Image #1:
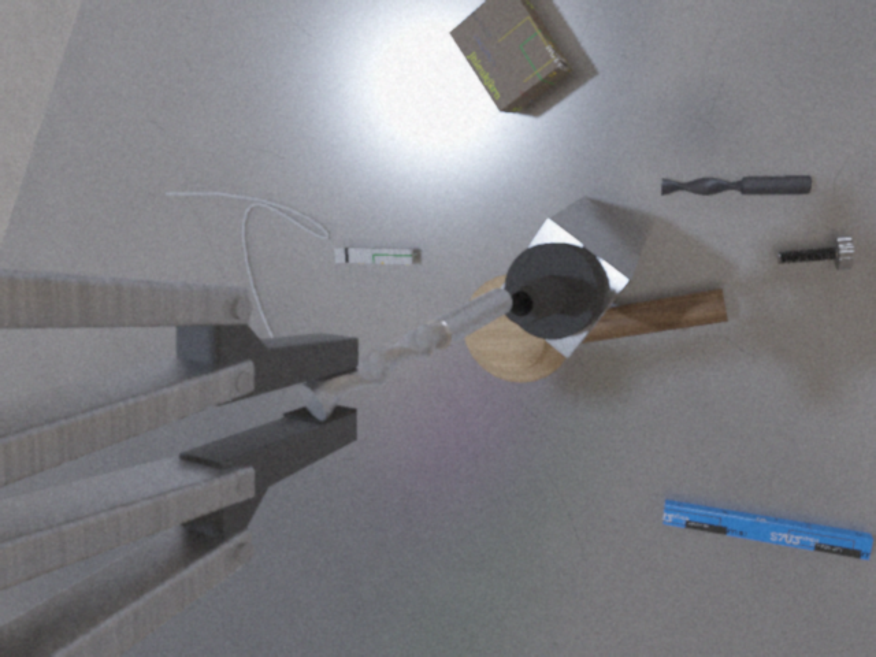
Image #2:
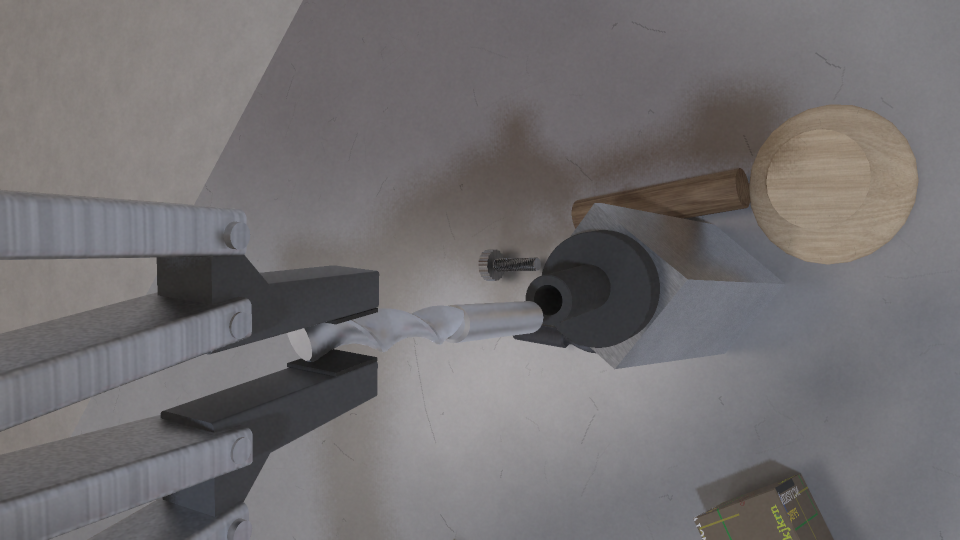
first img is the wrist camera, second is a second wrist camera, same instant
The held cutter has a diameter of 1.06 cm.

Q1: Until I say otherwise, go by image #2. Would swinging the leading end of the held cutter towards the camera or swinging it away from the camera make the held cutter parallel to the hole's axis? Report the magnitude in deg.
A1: towards, 3 degrees
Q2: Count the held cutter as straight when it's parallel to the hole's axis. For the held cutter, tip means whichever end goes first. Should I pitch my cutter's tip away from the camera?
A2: No.
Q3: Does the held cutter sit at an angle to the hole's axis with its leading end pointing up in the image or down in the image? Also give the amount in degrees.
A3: down, 6 degrees
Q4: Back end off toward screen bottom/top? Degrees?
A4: Toward screen top, 6°
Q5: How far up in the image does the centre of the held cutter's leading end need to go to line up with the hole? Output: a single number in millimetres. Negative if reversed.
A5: 3.4
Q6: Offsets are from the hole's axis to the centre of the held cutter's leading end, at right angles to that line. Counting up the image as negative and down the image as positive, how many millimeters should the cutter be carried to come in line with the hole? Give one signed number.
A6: -3.4 mm
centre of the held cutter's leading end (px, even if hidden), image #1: [500, 300]
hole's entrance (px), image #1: [520, 303]
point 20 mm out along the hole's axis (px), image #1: [501, 309]
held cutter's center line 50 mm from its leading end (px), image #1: [439, 333]
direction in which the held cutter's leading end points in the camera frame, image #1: [0.47, -0.25, 0.84]
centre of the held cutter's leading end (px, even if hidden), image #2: [529, 317]
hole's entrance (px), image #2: [548, 300]
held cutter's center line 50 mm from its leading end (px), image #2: [455, 323]
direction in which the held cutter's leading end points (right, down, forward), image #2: [0.47, 0.02, 0.88]
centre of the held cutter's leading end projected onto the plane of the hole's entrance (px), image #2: [551, 309]
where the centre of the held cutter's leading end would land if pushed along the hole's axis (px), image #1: [517, 296]
